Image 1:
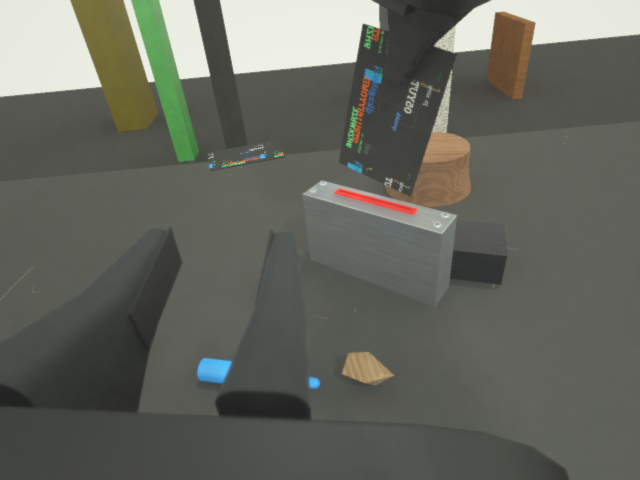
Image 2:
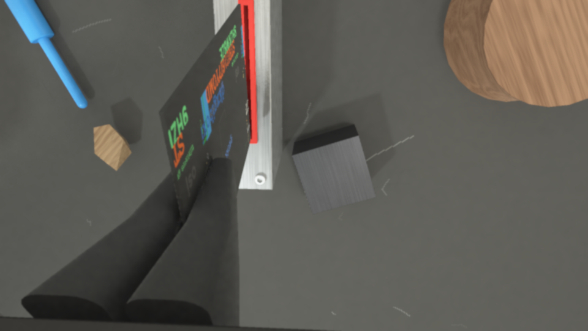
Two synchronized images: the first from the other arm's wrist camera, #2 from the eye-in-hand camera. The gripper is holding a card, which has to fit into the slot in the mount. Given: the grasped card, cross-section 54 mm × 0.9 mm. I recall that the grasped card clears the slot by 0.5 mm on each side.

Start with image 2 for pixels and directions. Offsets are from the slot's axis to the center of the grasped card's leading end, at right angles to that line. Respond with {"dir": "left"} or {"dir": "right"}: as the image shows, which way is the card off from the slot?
{"dir": "right"}
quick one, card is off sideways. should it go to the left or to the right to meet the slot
to the left
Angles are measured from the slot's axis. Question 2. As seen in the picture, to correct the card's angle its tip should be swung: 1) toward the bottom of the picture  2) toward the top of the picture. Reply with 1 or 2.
1
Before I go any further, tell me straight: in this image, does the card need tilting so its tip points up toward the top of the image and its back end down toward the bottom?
No
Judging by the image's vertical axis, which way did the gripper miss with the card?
Up
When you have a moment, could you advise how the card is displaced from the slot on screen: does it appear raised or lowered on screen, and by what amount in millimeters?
Raised, 0.8 mm
